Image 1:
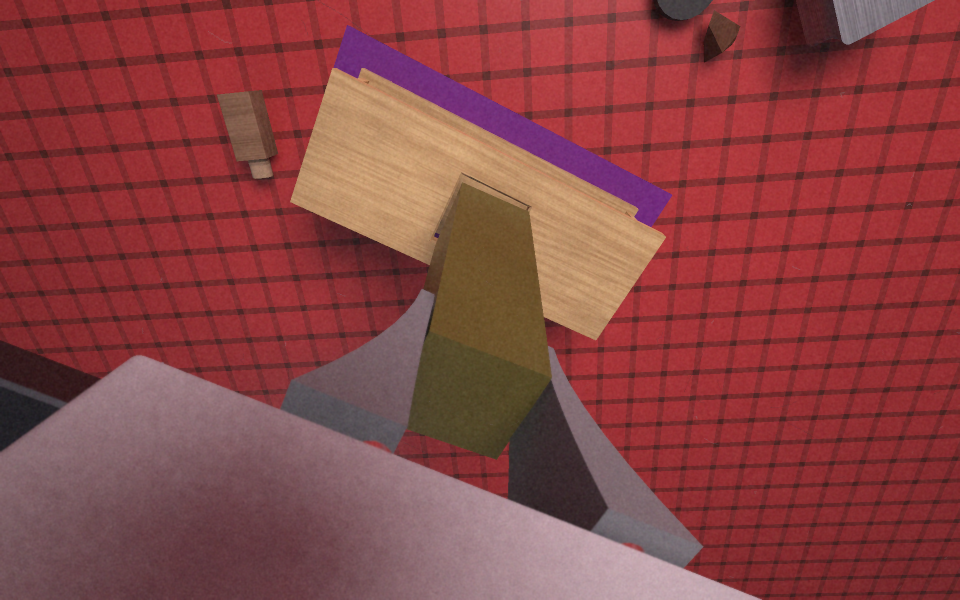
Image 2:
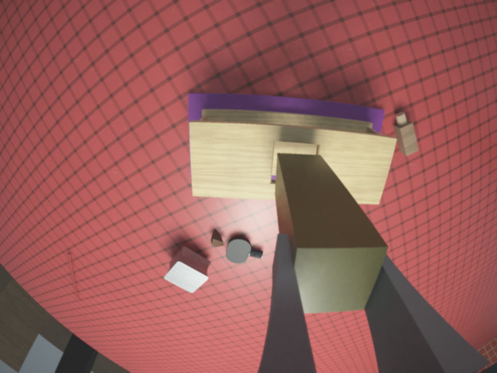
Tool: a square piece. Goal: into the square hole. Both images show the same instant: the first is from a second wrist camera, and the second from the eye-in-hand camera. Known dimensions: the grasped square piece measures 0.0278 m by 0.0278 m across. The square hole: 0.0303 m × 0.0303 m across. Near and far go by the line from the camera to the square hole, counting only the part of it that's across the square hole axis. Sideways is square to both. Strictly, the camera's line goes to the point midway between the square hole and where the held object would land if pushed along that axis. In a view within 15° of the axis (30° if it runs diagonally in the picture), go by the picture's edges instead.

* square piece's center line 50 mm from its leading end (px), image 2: (310, 211)
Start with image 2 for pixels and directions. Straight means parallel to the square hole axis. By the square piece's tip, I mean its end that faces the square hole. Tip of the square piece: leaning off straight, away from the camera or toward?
Away
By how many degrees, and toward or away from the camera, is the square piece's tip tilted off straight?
5 degrees, away from the camera.
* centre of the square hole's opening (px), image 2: (294, 164)
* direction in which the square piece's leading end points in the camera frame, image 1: [0.04, -0.51, 0.86]
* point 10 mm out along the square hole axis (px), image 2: (297, 170)
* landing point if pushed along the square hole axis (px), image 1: (482, 219)
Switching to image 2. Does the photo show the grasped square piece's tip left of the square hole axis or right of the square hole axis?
left
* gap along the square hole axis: 12.2 mm
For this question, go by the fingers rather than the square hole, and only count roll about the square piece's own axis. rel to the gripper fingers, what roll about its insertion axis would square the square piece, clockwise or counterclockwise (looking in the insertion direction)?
clockwise
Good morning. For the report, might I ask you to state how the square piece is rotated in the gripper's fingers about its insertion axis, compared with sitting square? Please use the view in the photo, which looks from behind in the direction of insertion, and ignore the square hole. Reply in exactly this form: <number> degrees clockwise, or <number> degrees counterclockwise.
2 degrees counterclockwise
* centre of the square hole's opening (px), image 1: (479, 224)
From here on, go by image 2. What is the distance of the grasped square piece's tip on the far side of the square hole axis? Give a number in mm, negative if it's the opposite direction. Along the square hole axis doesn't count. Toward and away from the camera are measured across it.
2.0
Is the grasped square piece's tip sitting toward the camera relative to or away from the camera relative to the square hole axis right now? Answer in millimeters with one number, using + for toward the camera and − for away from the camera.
-2.0
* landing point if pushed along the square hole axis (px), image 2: (294, 167)
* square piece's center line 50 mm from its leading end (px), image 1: (475, 291)
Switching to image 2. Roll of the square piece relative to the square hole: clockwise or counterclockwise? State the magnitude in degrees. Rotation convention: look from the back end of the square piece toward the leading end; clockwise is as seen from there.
counterclockwise, 2°
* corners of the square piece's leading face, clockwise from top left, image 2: (277, 152), (320, 154), (315, 195), (274, 193)
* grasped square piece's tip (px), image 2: (297, 174)
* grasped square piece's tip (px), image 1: (481, 228)
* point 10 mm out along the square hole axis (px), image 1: (479, 231)
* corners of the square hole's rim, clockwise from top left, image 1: (462, 174), (529, 207), (496, 269), (432, 240)
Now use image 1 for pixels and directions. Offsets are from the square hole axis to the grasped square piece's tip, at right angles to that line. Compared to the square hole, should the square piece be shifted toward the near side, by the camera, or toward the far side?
Toward the far side, 2.1 mm.
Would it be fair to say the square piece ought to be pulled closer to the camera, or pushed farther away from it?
pushed
